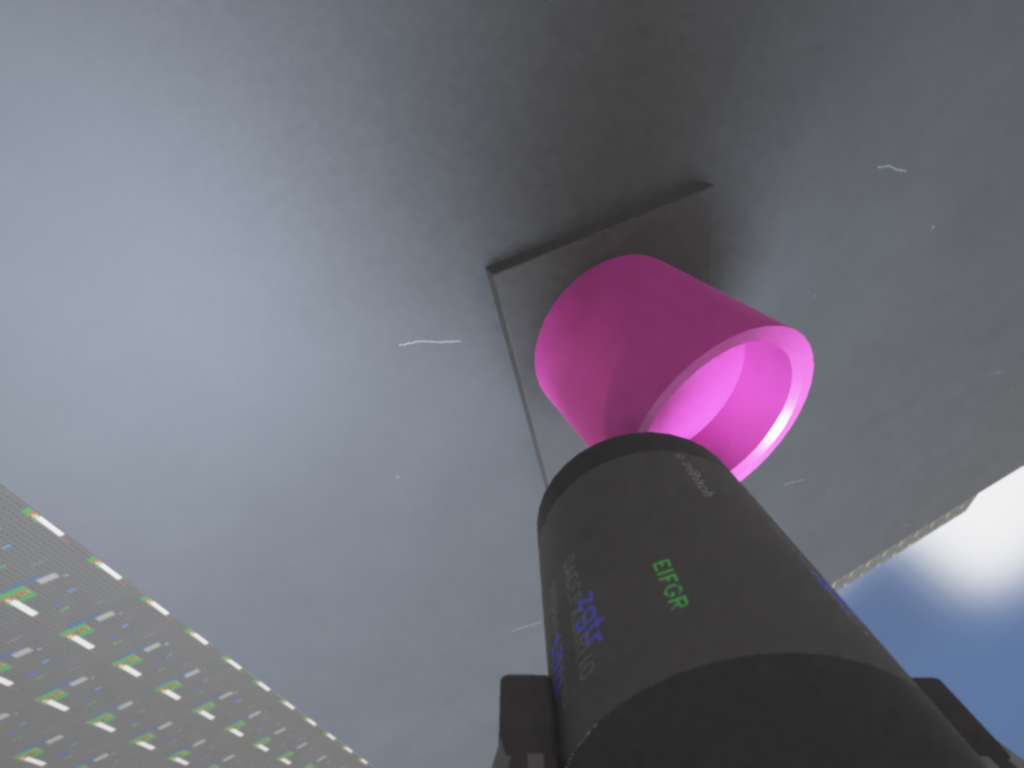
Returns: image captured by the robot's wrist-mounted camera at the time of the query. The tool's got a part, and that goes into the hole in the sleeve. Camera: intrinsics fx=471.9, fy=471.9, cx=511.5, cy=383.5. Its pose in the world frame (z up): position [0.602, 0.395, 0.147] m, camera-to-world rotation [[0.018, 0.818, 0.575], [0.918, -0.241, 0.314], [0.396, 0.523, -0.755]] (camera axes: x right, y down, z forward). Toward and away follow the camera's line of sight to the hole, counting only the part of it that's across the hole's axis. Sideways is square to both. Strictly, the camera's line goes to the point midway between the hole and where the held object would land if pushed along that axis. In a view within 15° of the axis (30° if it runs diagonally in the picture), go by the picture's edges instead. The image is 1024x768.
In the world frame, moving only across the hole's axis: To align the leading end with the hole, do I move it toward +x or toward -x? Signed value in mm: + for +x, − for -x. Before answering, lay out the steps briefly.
Move toward the bottom of the picture ≈ -34.2 mm, along [0.63, -0.77, 0.00]
Move further from the camera ≈ 17.7 mm, along [0.77, 0.63, 0.00]
x: -34.2 × 0.63 + 17.7 × 0.77 = -7.9 mm
Final answer: -7.9
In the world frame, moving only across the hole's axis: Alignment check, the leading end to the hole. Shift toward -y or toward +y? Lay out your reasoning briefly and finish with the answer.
Move toward the bottom of the picture ≈ -34.2 mm, along [0.63, -0.77, 0.00]
Move further from the camera ≈ 17.7 mm, along [0.77, 0.63, 0.00]
y: -34.2 × -0.77 + 17.7 × 0.63 = 37.5 mm
Final answer: +y
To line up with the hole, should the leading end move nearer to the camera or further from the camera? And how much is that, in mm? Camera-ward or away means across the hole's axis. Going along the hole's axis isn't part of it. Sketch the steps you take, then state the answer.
Leading end at (636, 520), hole at (722, 429)
Gap along the axis ≈ 12.3 mm
Pushed straight in, it lands at (610, 487)
Its miss has a component of 33.3 px nearer to the camera
Scale that way ≈ 1.88 px/mm
Offset = 33.3 / 1.88 = 17.7 mm
Final answer: further, 17.7 mm
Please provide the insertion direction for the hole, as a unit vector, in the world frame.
[0.00, 0.00, -1.00]
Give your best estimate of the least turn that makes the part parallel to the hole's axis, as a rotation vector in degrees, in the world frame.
[-22, 17, 0]
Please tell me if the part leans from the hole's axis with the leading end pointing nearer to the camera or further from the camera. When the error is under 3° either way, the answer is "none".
further
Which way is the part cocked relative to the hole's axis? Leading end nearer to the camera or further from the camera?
further
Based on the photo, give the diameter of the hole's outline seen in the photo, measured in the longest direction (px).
195 px
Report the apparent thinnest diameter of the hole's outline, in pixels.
98 px
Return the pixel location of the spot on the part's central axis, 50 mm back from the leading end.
(715, 709)
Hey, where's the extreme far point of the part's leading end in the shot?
(690, 576)
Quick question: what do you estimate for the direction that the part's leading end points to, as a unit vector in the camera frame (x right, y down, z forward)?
[0.00, -0.33, 0.95]
